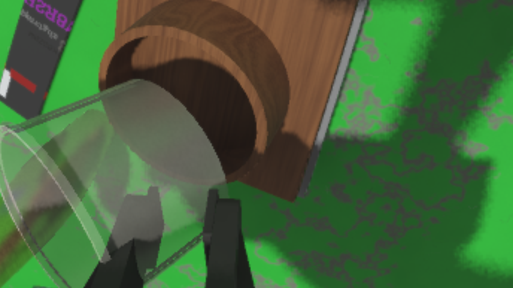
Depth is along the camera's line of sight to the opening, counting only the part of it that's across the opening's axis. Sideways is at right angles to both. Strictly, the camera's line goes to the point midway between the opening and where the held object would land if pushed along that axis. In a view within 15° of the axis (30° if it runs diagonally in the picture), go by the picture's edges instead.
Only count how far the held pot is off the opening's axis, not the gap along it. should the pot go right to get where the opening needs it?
no

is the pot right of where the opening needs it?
yes

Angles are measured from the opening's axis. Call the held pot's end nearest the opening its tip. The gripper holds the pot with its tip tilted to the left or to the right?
The tip is tilted to the right.

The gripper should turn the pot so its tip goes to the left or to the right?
So the tip goes to the left.
